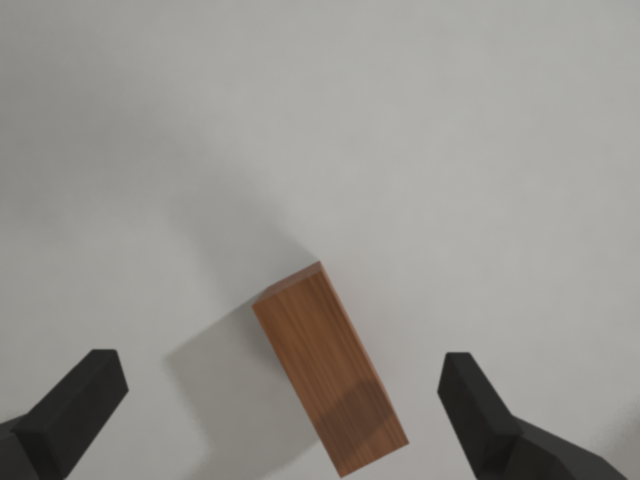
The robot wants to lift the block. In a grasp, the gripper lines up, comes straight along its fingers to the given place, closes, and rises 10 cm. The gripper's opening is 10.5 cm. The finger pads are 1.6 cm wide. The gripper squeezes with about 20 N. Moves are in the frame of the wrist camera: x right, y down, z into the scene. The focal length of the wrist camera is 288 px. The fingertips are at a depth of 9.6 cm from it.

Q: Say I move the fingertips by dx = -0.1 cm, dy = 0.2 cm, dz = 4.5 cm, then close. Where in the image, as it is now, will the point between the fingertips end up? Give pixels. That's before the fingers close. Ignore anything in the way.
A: [292, 333]

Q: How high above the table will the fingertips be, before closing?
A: 1.2 cm

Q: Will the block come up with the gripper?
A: Yes

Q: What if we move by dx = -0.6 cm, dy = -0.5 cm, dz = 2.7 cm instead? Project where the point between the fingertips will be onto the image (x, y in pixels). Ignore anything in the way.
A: [277, 331]

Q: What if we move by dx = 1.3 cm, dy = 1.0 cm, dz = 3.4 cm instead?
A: [322, 359]

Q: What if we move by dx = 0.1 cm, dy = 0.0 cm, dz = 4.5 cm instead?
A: [296, 329]

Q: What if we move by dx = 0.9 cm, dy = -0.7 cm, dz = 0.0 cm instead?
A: [311, 351]

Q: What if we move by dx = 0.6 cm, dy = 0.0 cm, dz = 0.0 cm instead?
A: [302, 371]
